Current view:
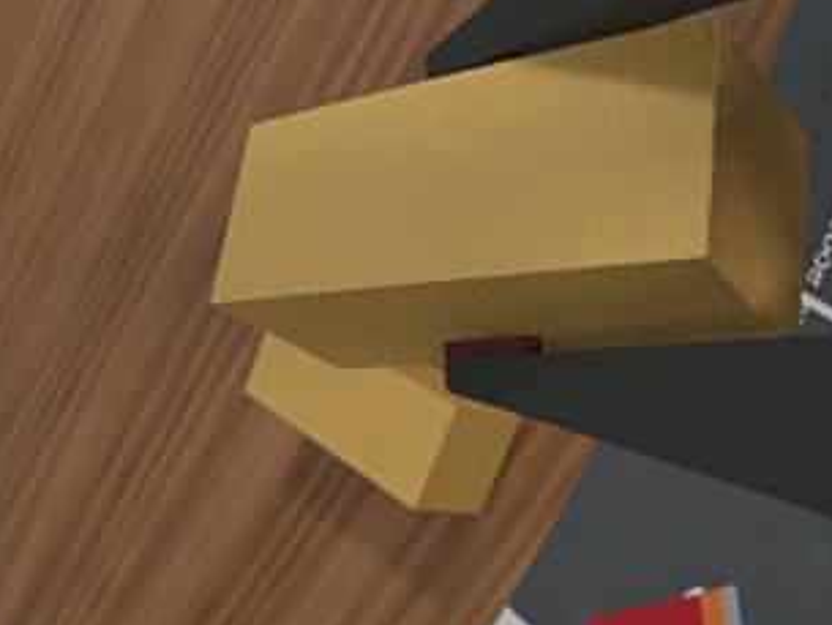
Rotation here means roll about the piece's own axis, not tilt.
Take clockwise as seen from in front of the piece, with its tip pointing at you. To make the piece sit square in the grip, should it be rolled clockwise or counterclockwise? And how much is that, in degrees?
Clockwise, 19.7°
